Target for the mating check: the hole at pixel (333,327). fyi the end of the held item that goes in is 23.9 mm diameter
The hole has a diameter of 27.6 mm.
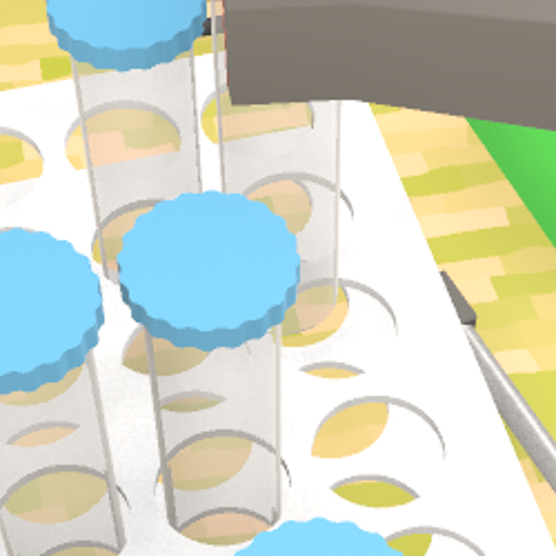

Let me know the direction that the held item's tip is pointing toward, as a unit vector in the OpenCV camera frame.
[0.00, 0.60, 0.80]
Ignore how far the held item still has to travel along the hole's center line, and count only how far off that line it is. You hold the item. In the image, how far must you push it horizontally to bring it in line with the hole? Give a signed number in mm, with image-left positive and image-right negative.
-11.3 mm
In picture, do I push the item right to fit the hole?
Yes
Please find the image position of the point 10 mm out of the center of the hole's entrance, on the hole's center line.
[335, 298]
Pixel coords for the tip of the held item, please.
[282, 295]
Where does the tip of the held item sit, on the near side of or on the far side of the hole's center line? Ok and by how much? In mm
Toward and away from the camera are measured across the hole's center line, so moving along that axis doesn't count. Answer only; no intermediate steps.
7.0 mm to the far side
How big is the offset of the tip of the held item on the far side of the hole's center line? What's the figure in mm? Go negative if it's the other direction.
7.0
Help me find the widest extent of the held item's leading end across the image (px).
98
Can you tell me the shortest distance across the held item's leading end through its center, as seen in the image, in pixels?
73
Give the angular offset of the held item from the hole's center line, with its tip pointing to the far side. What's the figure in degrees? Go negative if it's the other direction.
-3
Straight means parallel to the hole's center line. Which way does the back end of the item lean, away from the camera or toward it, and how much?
Away from the camera, 3 degrees.
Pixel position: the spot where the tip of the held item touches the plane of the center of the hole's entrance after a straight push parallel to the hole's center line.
[282, 300]
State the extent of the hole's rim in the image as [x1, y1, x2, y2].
[271, 278, 396, 378]
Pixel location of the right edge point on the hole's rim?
[397, 328]
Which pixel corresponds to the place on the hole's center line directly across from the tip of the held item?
[334, 322]
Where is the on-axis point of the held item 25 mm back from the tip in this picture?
[281, 214]
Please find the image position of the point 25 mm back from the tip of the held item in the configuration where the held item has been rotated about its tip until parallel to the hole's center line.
[283, 219]
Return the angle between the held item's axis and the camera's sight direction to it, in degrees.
42
